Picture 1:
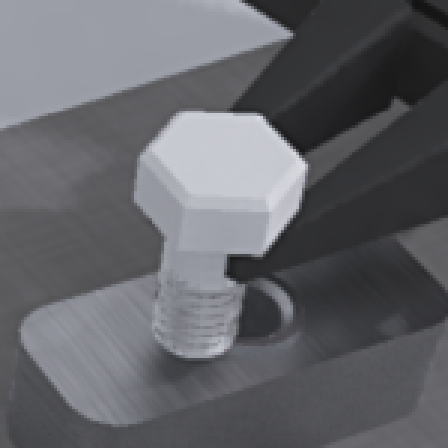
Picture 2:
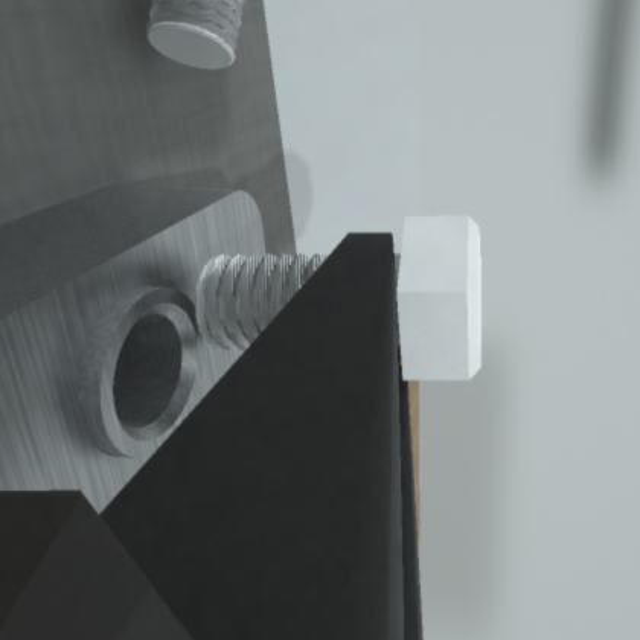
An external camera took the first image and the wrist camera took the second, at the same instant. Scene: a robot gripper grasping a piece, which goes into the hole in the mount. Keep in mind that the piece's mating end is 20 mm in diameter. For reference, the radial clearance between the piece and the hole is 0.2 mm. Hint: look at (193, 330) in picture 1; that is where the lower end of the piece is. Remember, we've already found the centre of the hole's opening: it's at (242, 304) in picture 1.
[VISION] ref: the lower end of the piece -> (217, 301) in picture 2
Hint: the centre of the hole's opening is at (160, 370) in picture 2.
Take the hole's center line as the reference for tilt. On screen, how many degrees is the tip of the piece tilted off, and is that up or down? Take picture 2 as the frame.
4°, down
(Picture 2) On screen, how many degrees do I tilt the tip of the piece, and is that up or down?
4°, up
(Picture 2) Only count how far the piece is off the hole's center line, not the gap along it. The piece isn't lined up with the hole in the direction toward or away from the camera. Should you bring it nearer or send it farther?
Nearer
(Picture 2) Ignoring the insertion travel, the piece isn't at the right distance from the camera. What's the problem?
It's too far from the camera.
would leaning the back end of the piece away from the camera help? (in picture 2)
no
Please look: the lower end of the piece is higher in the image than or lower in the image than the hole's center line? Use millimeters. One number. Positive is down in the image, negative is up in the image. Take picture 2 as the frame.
-13.6
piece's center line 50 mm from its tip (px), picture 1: (222, 167)
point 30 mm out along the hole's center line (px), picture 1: (265, 205)
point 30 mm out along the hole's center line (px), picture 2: (324, 380)
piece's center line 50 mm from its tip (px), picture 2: (461, 299)
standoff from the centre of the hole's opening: 2.2 mm
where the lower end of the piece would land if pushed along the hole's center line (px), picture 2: (206, 301)
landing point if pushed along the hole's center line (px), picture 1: (191, 337)
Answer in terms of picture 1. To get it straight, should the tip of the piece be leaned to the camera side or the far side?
Lean it 4° to the camera side.
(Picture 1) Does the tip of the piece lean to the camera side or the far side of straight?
It leans to the far side, by 4°.
